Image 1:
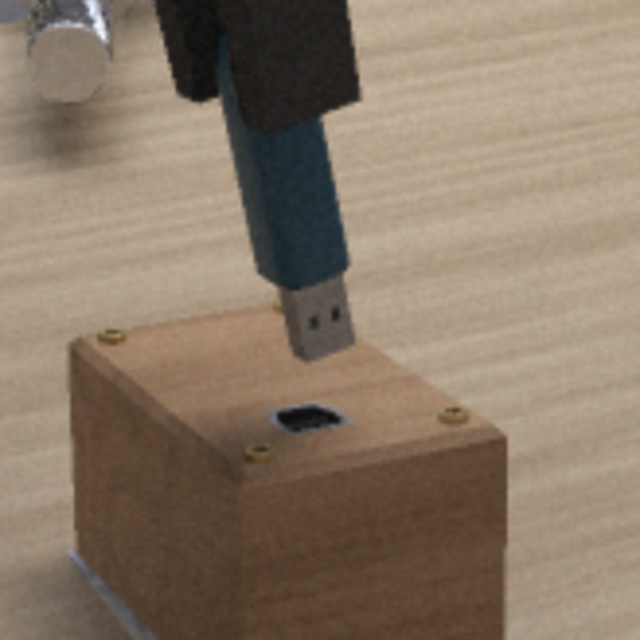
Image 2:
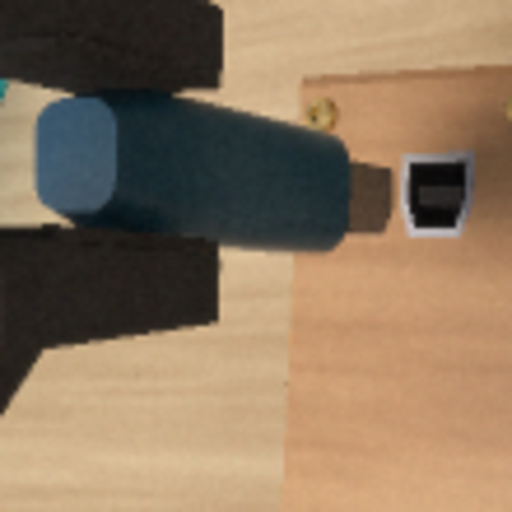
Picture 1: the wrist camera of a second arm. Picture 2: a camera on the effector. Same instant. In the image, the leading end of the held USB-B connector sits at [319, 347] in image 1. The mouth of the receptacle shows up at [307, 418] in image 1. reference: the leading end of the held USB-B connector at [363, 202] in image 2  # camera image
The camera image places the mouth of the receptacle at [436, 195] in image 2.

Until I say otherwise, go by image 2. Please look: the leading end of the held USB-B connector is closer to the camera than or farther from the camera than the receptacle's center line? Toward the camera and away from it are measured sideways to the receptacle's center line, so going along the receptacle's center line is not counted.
farther
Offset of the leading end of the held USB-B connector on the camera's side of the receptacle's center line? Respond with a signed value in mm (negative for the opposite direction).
-2.8
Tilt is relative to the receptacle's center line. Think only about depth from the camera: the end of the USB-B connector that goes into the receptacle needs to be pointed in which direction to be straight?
Toward the camera
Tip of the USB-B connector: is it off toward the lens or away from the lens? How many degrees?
Away from the lens, 11°
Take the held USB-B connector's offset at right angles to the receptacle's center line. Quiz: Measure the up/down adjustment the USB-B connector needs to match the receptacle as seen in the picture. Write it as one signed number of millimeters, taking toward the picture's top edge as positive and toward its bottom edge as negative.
+2.2 mm
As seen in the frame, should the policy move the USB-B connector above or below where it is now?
Above
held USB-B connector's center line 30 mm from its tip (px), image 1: [279, 151]
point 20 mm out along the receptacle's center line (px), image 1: [305, 283]
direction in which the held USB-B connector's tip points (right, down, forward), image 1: [0.23, 0.91, 0.34]
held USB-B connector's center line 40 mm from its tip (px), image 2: [133, 164]
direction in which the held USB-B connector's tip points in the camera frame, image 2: [0.33, 0.00, 0.95]
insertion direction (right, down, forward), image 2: [0.50, 0.02, 0.87]
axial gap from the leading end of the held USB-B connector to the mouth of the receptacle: 9.4 mm
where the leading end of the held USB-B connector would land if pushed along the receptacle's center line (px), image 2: [415, 210]
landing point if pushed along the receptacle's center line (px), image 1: [320, 410]
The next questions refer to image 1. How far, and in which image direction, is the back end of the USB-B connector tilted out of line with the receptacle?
10° to the left
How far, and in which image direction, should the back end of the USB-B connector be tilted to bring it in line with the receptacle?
10° to the right
